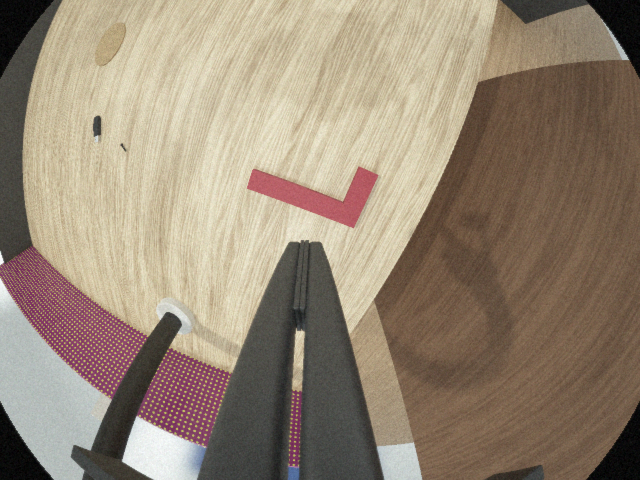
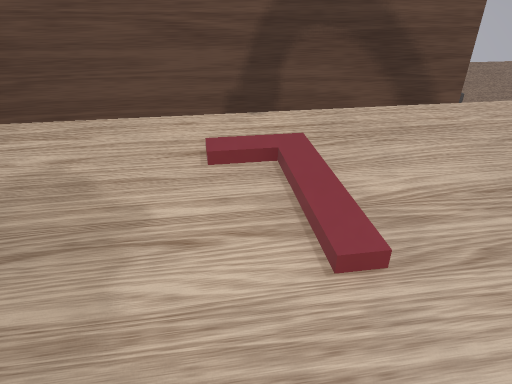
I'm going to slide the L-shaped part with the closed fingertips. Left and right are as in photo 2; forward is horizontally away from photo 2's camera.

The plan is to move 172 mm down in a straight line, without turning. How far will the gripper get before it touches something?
All the way
